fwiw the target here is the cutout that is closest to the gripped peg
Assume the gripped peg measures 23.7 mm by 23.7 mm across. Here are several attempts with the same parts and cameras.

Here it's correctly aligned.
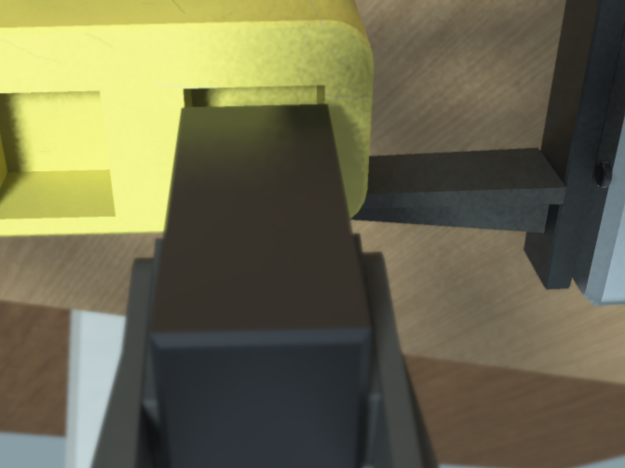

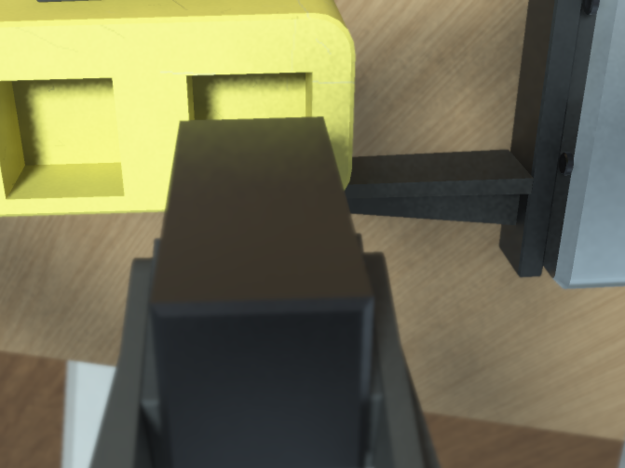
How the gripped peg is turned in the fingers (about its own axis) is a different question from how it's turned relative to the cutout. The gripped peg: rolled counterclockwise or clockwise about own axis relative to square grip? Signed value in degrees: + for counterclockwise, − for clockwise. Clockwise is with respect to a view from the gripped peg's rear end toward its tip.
0
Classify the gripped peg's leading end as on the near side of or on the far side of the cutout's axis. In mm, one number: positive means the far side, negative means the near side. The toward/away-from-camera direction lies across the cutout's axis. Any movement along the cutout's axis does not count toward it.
0
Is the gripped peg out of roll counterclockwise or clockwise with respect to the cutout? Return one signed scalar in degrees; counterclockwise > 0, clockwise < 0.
0
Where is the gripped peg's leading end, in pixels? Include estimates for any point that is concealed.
(253,183)
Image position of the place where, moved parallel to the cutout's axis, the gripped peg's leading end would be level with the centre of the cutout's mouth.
(251,135)
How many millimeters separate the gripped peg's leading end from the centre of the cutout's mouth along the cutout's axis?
26 mm

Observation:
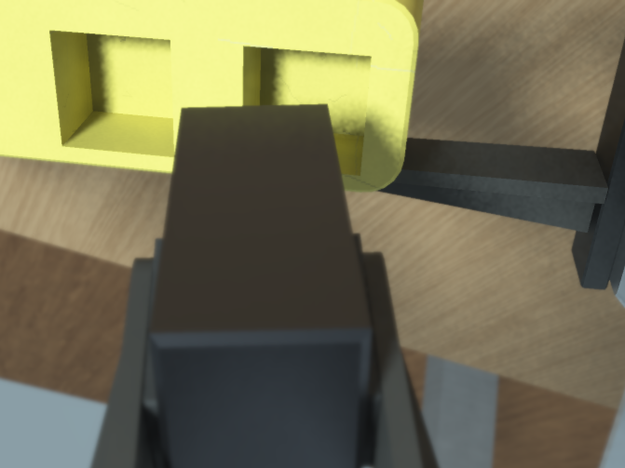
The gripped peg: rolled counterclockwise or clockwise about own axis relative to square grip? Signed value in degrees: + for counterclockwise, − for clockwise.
0
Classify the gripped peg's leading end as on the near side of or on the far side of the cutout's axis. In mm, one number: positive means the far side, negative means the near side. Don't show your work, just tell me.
+2
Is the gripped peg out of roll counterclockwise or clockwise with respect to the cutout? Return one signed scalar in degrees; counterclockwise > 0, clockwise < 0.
+2
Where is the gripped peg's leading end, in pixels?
(256,169)
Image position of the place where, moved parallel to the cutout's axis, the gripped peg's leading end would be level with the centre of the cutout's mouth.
(280,111)
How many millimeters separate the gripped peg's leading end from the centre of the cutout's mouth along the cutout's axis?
27 mm

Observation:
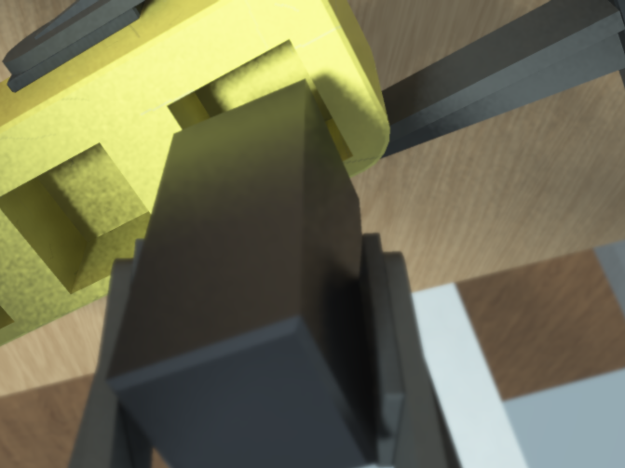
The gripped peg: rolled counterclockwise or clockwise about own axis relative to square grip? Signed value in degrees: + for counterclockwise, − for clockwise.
+24
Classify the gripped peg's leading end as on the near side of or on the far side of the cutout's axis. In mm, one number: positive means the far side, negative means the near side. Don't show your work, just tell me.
+2
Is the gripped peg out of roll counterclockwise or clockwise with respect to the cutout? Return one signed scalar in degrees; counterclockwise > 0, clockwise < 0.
-5
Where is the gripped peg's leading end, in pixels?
(268,164)
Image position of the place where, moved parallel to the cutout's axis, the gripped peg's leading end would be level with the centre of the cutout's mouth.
(268,144)
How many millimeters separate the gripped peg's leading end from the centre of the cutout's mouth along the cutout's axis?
8 mm

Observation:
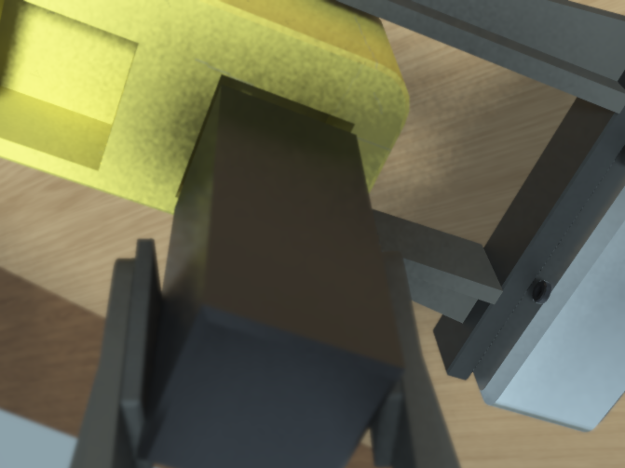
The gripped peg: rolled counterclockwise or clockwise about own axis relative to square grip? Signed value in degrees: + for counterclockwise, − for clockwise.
-23
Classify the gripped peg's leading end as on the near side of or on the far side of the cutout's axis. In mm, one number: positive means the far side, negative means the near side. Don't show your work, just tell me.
0
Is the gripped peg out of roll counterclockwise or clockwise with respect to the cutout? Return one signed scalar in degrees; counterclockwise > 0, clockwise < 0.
0
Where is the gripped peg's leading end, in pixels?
(263,169)
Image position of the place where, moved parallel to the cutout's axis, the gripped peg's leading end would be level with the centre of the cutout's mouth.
(263,161)
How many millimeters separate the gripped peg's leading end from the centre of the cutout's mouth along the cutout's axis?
3 mm

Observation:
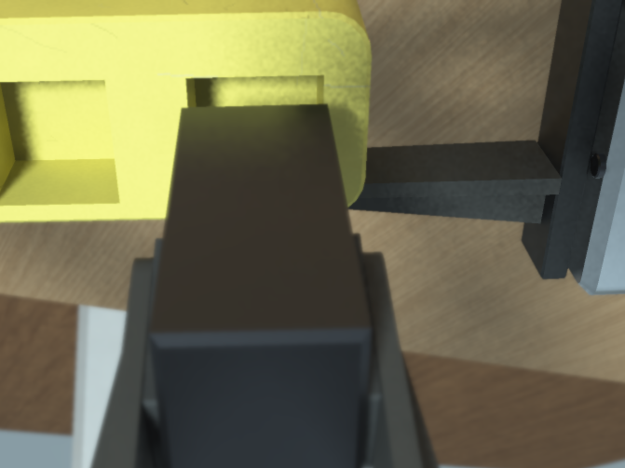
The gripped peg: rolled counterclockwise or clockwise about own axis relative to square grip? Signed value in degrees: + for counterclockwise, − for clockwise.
0
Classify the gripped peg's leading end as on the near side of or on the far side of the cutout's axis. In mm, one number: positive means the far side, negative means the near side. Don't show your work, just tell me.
0
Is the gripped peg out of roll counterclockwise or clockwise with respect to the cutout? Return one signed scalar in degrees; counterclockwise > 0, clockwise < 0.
0
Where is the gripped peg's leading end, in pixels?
(256,169)
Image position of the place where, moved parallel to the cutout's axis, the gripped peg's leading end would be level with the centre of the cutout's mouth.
(255,140)
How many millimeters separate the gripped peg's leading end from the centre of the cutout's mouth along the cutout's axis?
12 mm
